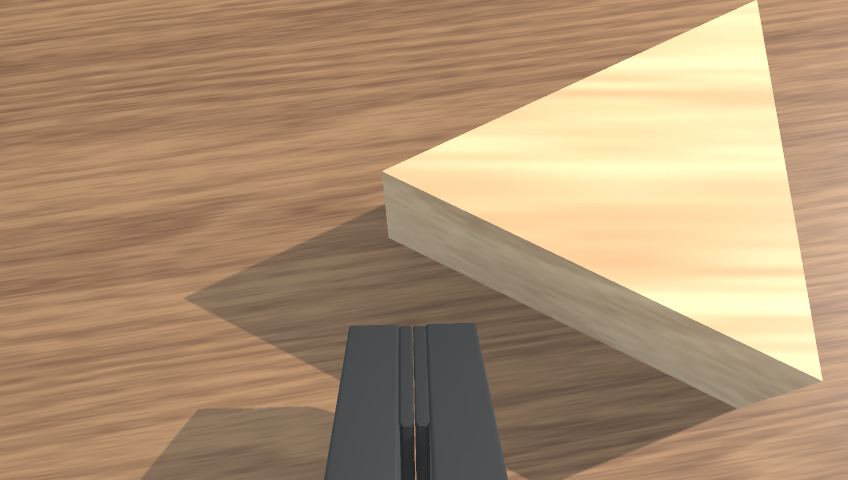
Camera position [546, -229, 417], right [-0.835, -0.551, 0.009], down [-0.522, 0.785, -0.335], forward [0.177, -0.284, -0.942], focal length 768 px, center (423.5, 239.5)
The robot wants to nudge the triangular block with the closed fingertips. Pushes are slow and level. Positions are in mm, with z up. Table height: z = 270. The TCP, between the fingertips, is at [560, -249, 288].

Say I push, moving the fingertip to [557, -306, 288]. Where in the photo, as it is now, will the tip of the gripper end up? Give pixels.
[594, 117]

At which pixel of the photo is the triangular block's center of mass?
[626, 209]

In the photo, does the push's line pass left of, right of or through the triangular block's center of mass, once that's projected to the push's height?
Left of it

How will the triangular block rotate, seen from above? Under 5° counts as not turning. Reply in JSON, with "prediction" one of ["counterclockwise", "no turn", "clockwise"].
{"prediction": "clockwise"}
